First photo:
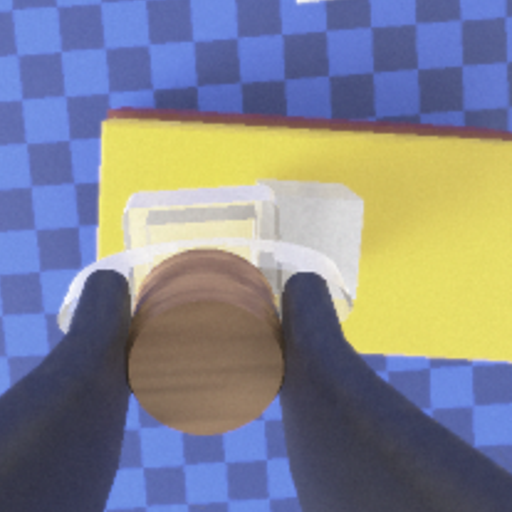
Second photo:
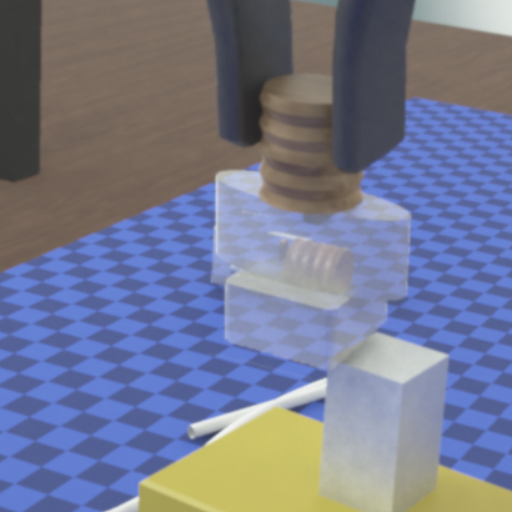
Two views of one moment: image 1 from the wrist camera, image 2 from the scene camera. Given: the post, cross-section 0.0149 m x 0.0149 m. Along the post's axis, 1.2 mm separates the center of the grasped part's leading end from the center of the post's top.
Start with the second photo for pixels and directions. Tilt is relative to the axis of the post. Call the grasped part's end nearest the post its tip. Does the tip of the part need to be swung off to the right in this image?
No.

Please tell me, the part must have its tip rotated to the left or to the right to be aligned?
To the left.

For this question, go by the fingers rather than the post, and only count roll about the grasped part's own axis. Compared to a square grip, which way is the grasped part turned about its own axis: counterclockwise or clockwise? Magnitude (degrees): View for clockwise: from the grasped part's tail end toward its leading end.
4° counterclockwise

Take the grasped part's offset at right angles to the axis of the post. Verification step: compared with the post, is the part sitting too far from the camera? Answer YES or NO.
YES

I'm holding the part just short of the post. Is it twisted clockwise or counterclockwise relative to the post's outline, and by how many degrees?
Counterclockwise, 7 degrees.

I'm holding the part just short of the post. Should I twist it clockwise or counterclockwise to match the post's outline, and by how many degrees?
Clockwise, 7 degrees.

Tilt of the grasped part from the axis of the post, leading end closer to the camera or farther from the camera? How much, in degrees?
5° farther

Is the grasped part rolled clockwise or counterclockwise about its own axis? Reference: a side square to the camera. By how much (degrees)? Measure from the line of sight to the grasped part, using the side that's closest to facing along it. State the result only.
29° clockwise
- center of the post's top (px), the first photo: (309, 247)
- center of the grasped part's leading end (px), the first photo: (204, 258)
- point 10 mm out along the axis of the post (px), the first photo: (316, 259)
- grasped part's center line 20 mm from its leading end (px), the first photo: (204, 299)
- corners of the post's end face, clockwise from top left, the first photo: (263, 194), (364, 200), (355, 299), (256, 293)
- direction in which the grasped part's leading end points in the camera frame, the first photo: [0.00, -0.26, 0.97]
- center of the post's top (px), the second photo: (389, 356)
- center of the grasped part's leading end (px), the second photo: (307, 330)
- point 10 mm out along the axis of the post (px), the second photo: (393, 302)
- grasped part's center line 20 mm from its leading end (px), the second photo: (310, 225)
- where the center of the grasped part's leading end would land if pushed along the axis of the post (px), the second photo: (307, 336)
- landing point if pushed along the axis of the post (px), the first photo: (204, 256)

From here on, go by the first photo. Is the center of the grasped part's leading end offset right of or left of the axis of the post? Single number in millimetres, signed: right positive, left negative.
-15.7

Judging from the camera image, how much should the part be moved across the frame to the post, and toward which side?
15.7 mm toward the right
